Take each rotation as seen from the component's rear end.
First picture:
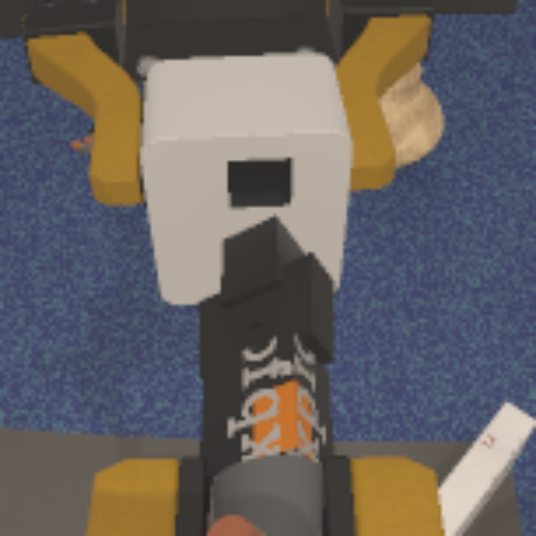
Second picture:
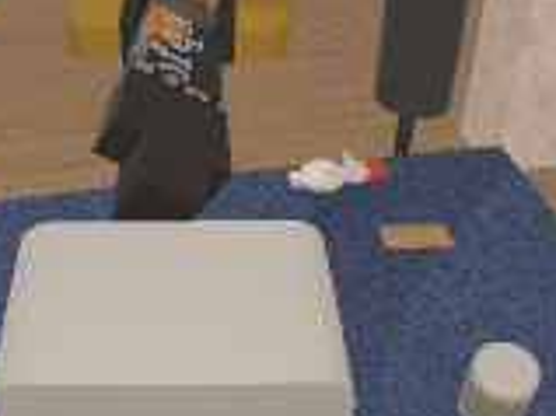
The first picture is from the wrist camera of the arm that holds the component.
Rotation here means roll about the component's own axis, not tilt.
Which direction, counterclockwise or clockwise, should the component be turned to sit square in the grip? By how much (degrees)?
clockwise, 31°
